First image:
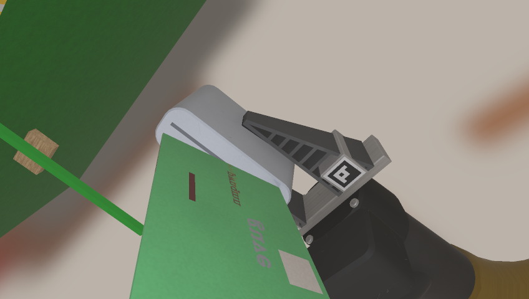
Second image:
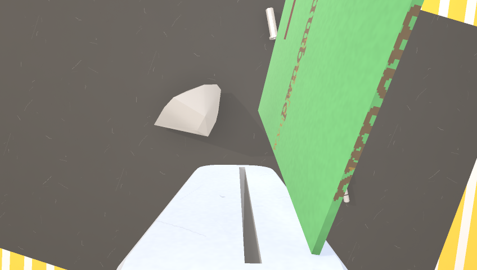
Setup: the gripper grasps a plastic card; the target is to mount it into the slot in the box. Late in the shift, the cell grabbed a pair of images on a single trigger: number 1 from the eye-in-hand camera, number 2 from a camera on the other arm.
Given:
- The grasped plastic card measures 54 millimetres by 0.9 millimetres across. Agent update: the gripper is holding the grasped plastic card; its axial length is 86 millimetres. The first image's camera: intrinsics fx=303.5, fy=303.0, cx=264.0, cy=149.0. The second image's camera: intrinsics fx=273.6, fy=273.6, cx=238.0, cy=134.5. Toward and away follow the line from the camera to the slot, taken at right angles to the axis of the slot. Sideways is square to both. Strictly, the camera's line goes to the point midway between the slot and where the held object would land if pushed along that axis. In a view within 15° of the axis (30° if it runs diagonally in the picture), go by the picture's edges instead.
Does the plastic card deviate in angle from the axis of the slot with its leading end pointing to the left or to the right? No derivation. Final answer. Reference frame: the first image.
left
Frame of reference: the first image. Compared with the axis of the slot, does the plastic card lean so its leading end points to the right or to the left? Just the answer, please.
left
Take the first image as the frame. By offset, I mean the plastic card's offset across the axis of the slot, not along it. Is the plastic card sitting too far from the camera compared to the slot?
No
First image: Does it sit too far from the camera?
No.
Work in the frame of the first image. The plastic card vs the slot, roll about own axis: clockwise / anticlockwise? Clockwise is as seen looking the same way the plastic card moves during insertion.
anticlockwise
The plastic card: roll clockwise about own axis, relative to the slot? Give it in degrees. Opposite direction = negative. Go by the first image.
-4
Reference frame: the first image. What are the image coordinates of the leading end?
(225, 163)
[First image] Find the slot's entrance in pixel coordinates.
(223, 162)
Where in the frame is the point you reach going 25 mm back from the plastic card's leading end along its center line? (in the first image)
(233, 199)
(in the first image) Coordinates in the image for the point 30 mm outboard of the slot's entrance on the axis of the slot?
(200, 202)
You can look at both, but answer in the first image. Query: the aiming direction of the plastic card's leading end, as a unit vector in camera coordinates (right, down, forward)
[-0.21, -0.45, 0.87]
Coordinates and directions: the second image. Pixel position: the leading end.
(274, 149)
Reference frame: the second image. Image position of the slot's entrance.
(244, 190)
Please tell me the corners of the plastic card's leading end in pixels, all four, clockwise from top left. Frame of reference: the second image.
(258, 112), (261, 113), (315, 246), (307, 245)
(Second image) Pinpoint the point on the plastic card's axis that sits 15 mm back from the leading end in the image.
(295, 74)
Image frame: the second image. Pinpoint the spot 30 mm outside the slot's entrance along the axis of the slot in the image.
(248, 37)
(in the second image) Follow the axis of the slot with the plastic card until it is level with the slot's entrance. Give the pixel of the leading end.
(272, 191)
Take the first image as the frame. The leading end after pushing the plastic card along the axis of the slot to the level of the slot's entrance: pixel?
(230, 154)
